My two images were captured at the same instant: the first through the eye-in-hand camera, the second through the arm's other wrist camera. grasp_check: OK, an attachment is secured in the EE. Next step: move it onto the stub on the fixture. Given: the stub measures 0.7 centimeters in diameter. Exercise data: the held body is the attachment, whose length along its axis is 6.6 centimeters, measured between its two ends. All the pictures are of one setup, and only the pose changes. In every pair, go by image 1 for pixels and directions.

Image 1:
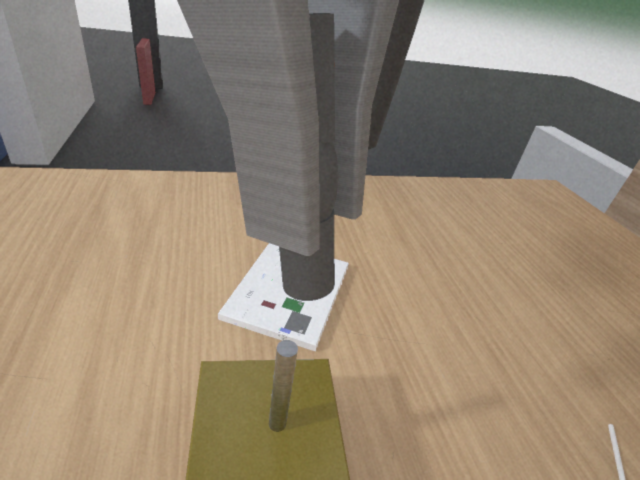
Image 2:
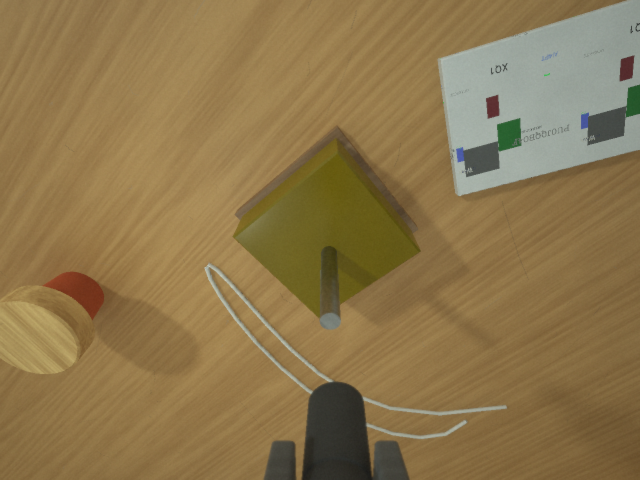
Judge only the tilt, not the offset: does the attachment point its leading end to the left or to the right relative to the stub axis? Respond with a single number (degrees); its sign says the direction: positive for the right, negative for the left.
+9.5
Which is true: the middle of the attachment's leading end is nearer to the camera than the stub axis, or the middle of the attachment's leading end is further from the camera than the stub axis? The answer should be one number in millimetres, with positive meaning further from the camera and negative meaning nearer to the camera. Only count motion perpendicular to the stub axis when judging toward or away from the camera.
-1
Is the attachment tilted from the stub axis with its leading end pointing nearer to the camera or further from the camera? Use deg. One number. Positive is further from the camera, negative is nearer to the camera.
-4.0
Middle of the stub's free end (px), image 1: (287, 348)
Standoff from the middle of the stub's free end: 29 mm

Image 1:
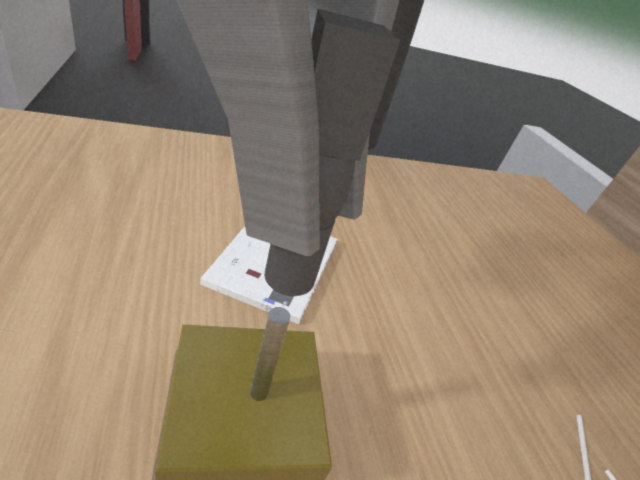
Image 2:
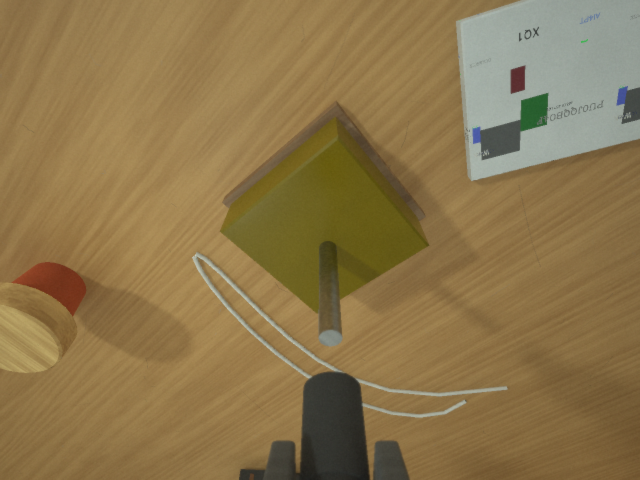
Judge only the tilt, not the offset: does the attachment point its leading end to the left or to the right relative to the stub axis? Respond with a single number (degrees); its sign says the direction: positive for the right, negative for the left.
0.0
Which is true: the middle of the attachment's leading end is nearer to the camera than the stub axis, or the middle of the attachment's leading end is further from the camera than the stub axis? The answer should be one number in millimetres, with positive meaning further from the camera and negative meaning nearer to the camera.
0
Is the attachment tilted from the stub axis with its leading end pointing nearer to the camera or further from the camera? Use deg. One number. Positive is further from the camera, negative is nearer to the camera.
0.0
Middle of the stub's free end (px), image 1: (279, 315)
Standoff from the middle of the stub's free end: 17 mm

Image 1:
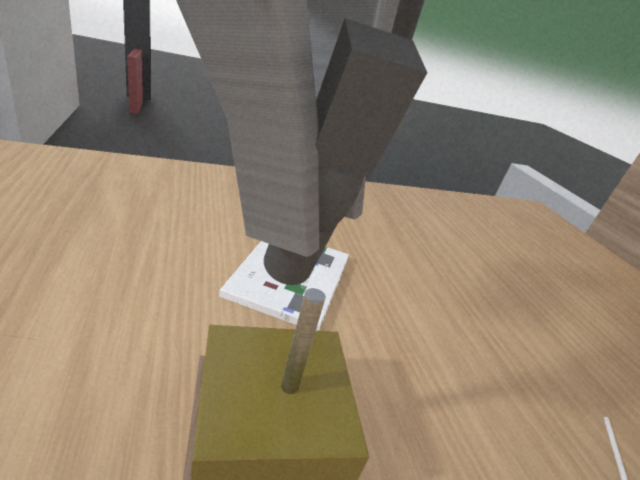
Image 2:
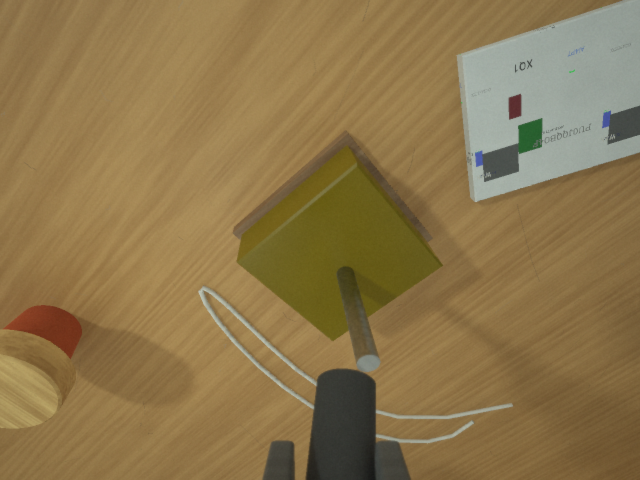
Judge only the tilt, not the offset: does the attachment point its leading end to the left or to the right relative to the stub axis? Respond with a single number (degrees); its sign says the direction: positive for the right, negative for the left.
-8.1
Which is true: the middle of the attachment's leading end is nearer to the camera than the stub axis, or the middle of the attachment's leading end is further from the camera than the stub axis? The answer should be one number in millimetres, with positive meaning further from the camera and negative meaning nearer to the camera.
-4
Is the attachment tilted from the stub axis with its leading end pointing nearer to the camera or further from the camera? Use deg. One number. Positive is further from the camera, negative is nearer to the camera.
+16.5
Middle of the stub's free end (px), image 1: (315, 295)
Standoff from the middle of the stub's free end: 12 mm

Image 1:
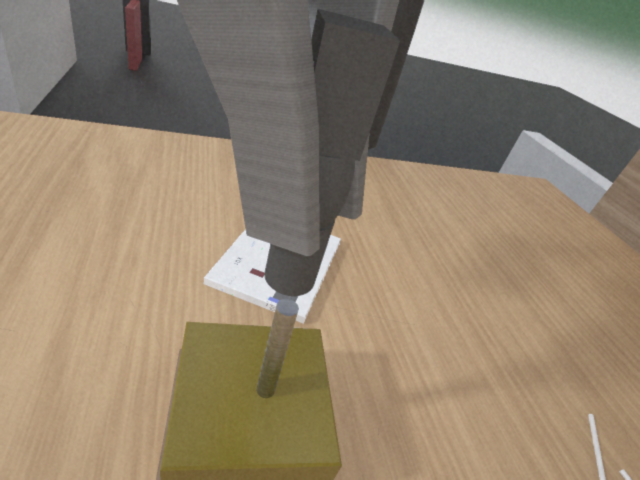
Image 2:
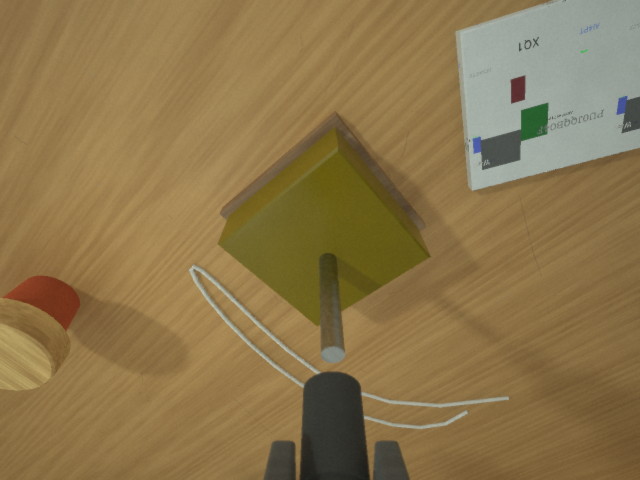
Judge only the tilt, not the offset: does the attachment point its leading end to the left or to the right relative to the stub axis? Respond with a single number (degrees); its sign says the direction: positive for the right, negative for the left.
-0.5
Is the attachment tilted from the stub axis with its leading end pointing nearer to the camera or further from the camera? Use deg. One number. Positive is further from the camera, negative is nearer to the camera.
+1.1
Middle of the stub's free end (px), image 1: (287, 307)
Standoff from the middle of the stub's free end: 12 mm
